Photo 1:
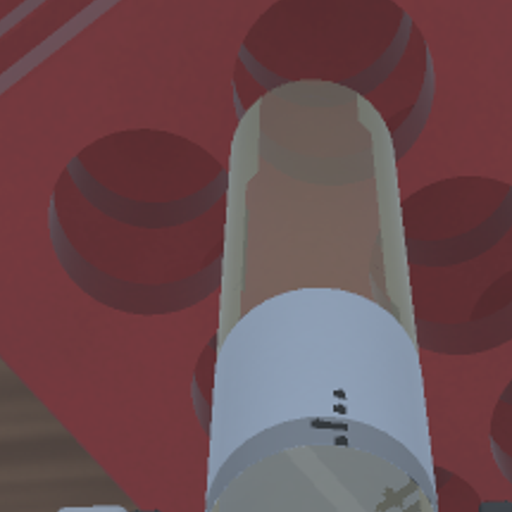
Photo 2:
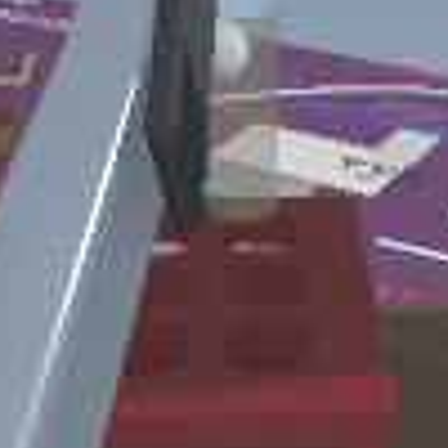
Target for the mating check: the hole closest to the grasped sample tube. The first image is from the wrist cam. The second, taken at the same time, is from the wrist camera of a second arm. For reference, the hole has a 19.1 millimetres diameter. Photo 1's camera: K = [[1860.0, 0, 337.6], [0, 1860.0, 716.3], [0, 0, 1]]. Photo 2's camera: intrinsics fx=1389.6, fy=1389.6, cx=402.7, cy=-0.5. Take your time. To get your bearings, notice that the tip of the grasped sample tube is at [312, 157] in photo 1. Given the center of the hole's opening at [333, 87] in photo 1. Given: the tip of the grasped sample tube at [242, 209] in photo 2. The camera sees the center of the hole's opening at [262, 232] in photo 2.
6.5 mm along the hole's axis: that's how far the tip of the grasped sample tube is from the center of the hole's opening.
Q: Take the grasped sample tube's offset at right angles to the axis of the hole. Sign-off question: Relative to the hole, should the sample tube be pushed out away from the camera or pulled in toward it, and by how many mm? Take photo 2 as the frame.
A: Out away from the camera, 2 mm

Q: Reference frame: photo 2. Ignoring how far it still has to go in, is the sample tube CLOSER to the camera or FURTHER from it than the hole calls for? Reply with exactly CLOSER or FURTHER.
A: CLOSER

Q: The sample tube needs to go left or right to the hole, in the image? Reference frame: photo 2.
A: Right

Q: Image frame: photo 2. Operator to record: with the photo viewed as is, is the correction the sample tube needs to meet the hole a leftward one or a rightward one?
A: Rightward

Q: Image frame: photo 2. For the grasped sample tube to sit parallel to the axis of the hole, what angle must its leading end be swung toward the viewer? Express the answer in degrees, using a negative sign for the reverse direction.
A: -1
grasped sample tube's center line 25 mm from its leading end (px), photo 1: [315, 270]
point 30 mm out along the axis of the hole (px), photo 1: [355, 210]
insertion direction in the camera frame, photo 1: [-0.06, -0.60, 0.80]
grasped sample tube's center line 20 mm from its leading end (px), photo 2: [241, 122]
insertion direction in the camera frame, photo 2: [-0.06, 0.95, 0.30]
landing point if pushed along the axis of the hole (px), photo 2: [241, 237]
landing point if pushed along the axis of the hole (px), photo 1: [308, 133]

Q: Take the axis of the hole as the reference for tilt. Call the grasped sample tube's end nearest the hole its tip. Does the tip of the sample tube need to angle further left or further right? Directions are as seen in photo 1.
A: Further left
